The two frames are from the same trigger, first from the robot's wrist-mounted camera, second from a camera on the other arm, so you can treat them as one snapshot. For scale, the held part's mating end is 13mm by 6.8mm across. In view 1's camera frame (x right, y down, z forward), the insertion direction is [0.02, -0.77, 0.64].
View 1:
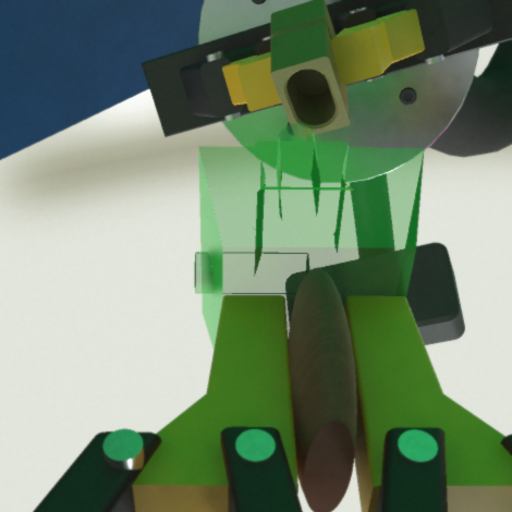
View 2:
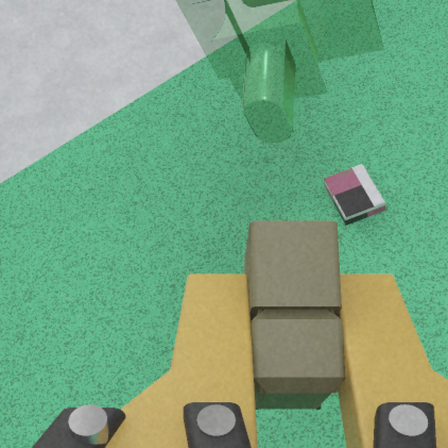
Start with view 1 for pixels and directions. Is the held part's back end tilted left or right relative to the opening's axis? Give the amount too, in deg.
right, 3°
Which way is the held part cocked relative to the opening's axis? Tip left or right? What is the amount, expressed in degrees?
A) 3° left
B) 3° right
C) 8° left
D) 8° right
A
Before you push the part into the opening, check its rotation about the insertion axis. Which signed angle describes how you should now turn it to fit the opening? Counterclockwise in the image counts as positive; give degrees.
+21°
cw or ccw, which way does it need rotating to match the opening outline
ccw
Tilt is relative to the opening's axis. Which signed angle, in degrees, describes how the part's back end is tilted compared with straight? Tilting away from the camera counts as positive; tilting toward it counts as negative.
-8°
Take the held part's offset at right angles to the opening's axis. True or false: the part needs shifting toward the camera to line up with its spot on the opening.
False
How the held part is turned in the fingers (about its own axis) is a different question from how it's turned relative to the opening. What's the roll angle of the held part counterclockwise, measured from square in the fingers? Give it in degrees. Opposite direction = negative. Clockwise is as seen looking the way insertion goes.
0
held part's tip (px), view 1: (295, 152)
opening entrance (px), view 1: (311, 99)
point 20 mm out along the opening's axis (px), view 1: (314, 162)
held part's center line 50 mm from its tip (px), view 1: (315, 344)
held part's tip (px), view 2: (267, 122)
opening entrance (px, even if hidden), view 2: (287, 243)
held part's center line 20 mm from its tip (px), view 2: (273, 29)
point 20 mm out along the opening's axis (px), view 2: (283, 125)
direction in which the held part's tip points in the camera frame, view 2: [-0.08, 0.91, -0.40]
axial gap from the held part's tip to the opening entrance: 24.3 mm
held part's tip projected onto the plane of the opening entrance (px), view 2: (271, 258)
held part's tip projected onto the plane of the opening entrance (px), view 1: (292, 75)
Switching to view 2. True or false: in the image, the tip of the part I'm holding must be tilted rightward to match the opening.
True
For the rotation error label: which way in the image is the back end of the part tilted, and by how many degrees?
Right, 4°
